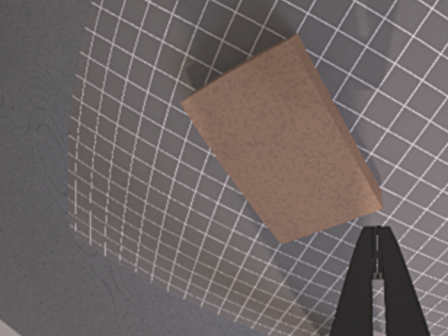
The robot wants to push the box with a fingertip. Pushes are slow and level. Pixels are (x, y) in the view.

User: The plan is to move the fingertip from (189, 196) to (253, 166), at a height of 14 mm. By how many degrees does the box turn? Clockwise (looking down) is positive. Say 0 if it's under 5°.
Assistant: 0
